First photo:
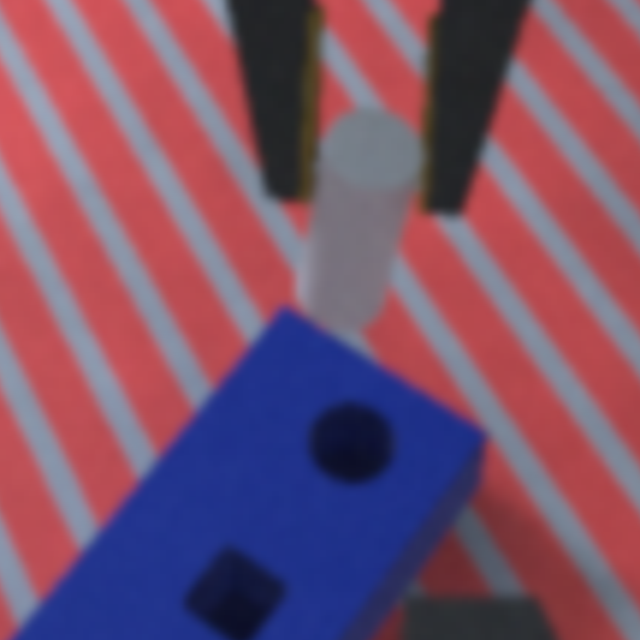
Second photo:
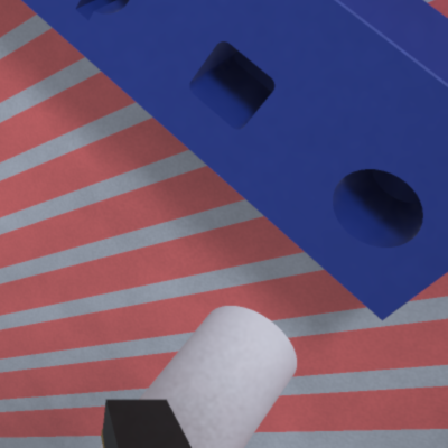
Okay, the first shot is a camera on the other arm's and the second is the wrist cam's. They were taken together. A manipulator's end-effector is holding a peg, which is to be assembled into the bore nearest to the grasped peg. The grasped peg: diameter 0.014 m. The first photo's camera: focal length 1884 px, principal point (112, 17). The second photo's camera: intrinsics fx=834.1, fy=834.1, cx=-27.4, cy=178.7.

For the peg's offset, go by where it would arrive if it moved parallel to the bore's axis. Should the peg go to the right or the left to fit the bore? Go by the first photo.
It should go to the right.
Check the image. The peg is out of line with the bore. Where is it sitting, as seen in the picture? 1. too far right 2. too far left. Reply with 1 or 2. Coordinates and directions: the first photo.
2
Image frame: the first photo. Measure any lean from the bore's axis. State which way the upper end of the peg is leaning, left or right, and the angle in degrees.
Right, 6 degrees
